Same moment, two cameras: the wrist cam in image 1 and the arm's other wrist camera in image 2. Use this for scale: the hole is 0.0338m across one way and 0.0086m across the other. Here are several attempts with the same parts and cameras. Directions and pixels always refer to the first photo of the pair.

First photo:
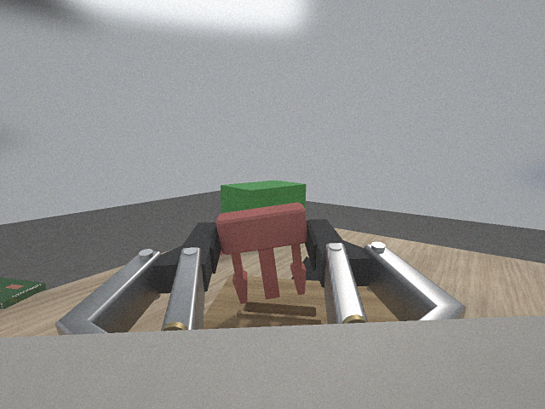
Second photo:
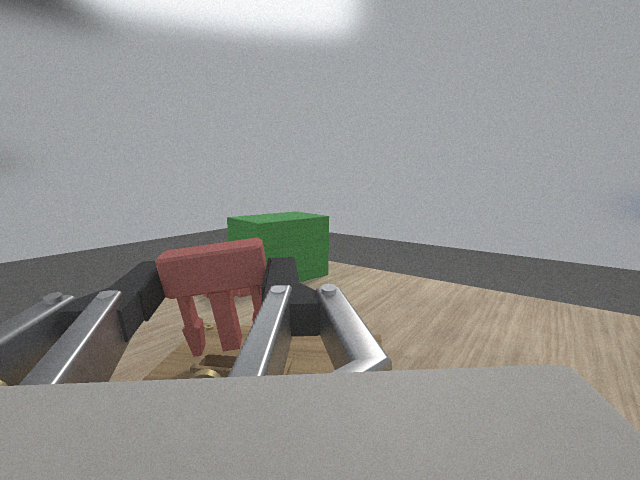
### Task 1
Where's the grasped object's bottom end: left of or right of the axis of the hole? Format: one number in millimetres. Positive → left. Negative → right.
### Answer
3.6
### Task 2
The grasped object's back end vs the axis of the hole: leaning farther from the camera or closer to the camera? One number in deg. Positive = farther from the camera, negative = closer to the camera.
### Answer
-9
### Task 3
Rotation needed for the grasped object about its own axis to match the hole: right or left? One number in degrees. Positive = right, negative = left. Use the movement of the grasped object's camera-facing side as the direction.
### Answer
-12
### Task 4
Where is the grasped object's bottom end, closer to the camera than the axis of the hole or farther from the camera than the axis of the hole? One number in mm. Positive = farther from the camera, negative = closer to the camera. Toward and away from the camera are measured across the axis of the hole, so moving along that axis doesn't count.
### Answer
0.5
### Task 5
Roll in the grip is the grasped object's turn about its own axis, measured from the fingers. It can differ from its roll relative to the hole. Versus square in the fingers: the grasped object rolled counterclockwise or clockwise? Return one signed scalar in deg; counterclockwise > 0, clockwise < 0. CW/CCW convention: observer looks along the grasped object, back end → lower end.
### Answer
3
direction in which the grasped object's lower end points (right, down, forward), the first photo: [0.12, 0.94, 0.33]

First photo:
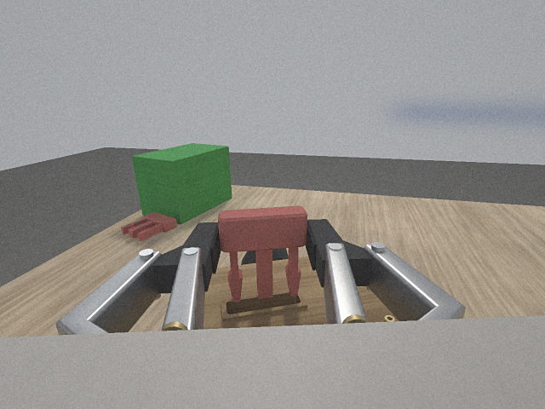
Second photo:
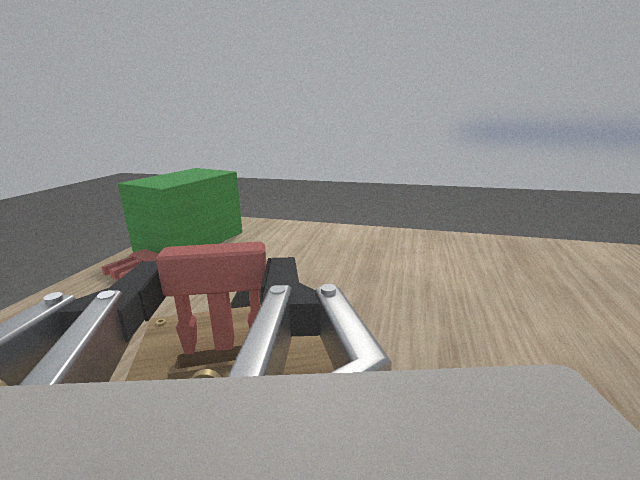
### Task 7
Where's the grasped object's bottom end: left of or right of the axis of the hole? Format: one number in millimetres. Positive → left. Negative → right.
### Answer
-0.8
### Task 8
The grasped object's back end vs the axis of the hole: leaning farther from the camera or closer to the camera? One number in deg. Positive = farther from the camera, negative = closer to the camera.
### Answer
0
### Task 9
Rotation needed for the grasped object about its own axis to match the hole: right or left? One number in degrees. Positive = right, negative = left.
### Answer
5
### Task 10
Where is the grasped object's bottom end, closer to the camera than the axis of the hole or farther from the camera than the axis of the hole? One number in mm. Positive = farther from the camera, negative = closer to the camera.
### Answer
3.7
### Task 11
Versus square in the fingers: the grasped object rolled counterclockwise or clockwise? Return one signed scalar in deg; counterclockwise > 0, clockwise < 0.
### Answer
5
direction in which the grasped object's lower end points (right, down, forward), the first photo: [0.01, 0.93, 0.36]
